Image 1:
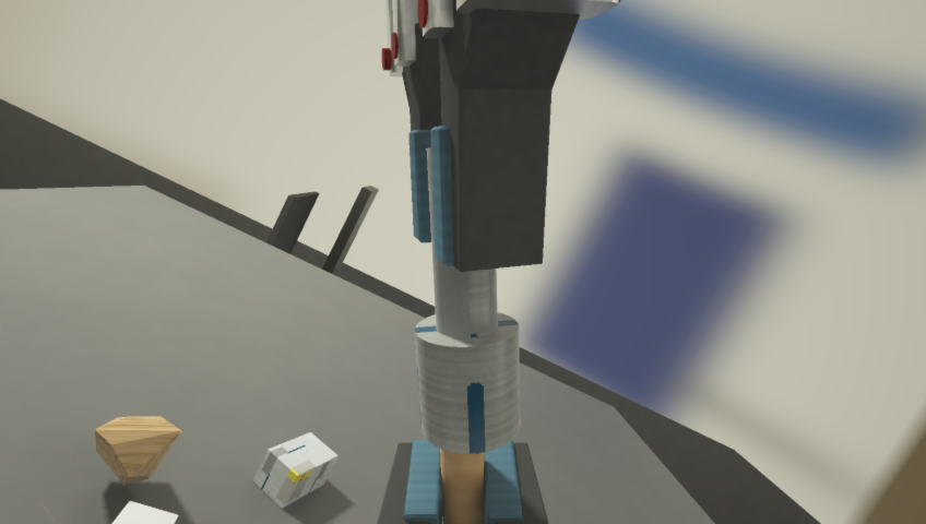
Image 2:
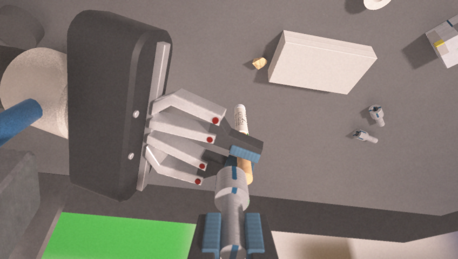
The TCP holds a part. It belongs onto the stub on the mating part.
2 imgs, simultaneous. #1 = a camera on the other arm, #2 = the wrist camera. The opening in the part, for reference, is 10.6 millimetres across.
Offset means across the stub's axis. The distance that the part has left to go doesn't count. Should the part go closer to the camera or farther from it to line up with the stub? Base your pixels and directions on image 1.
Farther

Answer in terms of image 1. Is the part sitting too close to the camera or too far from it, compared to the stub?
Too close

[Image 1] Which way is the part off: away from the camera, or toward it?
toward

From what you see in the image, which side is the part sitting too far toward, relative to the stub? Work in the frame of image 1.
The right

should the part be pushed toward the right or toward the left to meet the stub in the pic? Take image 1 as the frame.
toward the left
